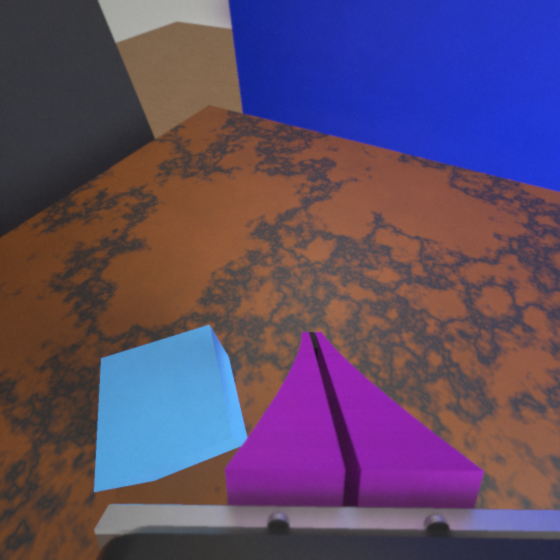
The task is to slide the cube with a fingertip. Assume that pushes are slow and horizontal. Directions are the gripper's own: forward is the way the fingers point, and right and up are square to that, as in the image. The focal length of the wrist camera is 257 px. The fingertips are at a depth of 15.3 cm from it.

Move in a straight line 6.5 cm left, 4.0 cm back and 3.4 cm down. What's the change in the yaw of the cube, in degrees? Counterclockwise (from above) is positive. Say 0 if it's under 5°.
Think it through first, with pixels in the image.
The push goes from [311, 340] to [183, 443].
In the image, it goes mostly left.
The center of mass is at [181, 404]. Projected to the push's height, it's at [166, 397].
The push's line passes below the center of mass.
Pushing left, below the center of mass, turns it clockwise.
Answer: -42
